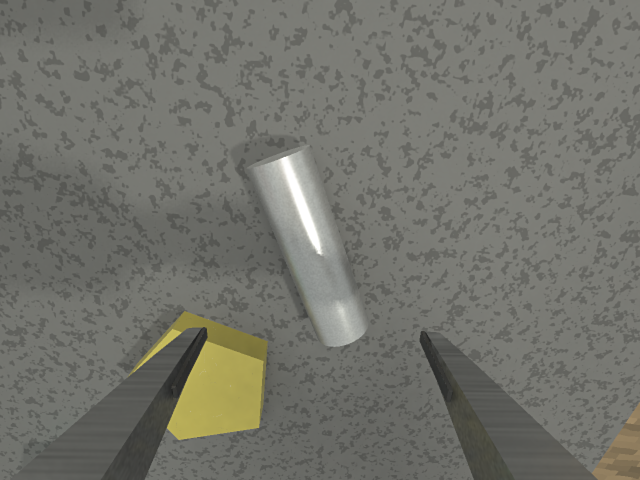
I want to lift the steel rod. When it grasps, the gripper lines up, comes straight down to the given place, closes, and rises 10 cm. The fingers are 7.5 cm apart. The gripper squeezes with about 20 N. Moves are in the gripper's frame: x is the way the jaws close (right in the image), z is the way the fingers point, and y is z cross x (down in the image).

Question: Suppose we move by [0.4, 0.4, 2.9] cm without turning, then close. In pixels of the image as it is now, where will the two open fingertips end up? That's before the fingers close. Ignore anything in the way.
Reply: [239, 299] and [409, 302]

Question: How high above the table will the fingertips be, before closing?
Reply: 2.2 cm

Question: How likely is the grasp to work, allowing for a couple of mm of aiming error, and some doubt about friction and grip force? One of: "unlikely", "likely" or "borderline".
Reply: unlikely

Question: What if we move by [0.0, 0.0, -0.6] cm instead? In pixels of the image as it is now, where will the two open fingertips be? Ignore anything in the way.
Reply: [201, 343] and [425, 347]

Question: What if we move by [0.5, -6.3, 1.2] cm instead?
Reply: [215, 144] and [451, 150]

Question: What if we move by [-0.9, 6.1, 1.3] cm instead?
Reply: [210, 423] and [374, 425]

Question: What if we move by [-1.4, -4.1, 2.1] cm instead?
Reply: [174, 203] and [379, 208]

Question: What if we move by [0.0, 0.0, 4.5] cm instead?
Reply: [237, 273] and [393, 276]

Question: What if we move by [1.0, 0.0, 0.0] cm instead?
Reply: [236, 332] and [447, 336]

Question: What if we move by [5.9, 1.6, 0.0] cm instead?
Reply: [371, 370] and [571, 373]
